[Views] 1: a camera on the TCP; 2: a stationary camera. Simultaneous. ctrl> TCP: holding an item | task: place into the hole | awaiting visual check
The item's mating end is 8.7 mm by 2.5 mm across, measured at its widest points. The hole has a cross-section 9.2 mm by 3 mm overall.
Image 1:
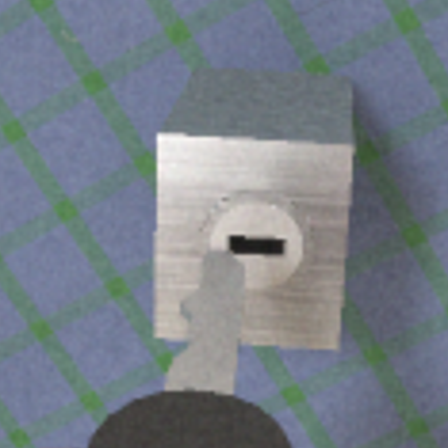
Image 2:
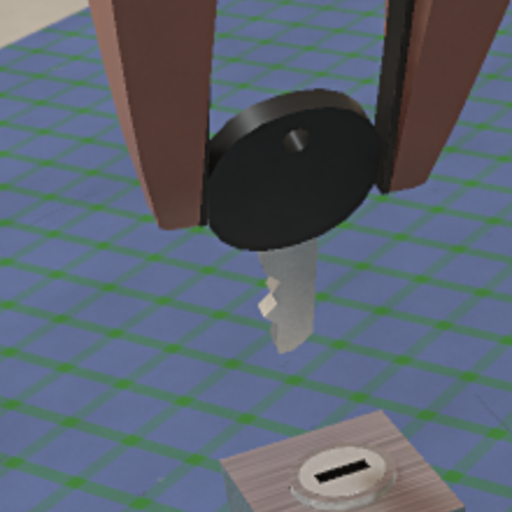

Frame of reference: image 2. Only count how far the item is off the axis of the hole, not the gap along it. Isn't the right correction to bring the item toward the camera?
Yes
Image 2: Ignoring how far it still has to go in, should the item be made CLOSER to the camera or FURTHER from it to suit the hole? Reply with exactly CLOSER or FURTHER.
CLOSER
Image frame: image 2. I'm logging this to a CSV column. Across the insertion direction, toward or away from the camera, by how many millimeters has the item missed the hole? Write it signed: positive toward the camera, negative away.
-5
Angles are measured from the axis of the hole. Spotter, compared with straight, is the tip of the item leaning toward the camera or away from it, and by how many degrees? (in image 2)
Away from the camera, 25°
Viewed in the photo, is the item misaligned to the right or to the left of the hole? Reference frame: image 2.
Left
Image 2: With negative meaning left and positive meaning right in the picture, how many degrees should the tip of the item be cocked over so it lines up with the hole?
7°
